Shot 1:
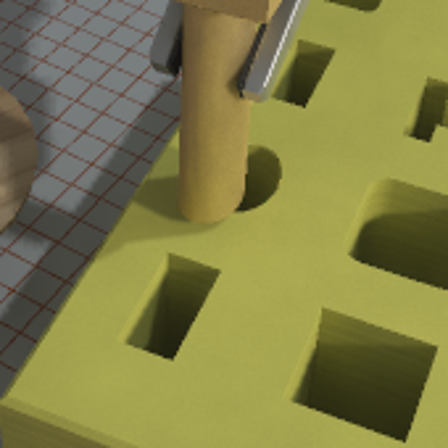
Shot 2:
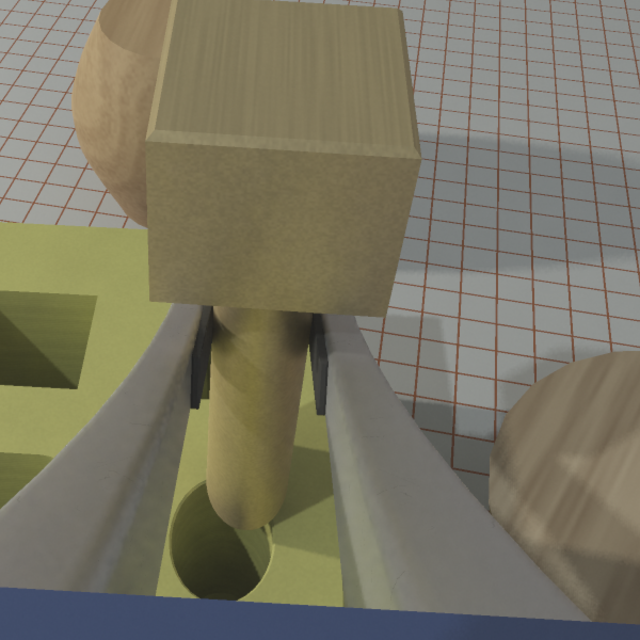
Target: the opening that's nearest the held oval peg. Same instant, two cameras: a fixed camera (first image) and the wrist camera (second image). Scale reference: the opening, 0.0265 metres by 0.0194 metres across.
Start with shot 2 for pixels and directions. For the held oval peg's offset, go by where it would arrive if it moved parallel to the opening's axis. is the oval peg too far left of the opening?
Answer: no
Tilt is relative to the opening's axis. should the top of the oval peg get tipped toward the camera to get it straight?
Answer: no
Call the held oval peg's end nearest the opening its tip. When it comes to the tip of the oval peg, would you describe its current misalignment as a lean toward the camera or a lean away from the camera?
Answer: Away
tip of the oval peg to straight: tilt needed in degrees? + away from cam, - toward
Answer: -2°
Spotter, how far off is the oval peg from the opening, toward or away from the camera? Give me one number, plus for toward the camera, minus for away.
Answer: -11.9 mm
